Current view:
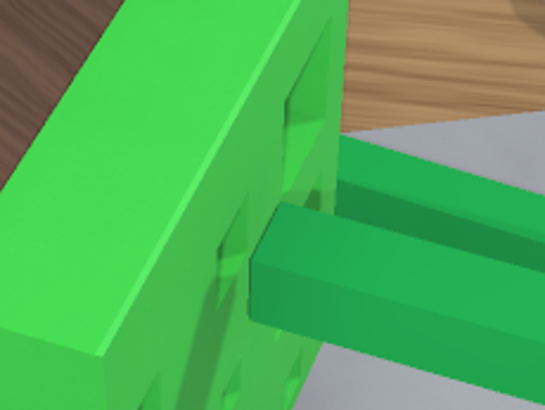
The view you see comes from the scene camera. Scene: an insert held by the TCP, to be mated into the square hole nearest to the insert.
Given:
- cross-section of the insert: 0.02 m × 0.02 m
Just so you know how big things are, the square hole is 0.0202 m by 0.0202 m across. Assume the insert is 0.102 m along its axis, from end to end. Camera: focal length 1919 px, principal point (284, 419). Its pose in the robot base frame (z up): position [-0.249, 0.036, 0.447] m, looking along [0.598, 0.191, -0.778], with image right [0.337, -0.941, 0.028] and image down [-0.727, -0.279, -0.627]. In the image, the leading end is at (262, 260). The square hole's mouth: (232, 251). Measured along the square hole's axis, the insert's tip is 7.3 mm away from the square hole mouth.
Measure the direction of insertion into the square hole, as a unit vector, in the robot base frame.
[0.00, 1.00, 0.00]
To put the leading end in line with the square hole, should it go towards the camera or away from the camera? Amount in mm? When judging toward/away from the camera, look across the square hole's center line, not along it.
Can't tell exactly from this view: probably between 4 mm towards and 6 mm away. A closer look or another angle would help.
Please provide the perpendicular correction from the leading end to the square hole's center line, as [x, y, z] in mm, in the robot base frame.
[0.0, 0.0, 0.0]
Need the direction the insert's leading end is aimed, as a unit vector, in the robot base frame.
[0.00, 1.00, 0.00]
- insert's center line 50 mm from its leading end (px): (472, 319)
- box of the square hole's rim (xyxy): [216, 191, 248, 311]
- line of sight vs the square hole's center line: 76°
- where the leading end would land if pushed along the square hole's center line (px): (232, 251)
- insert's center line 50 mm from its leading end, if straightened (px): (472, 318)
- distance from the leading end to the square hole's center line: 0 mm
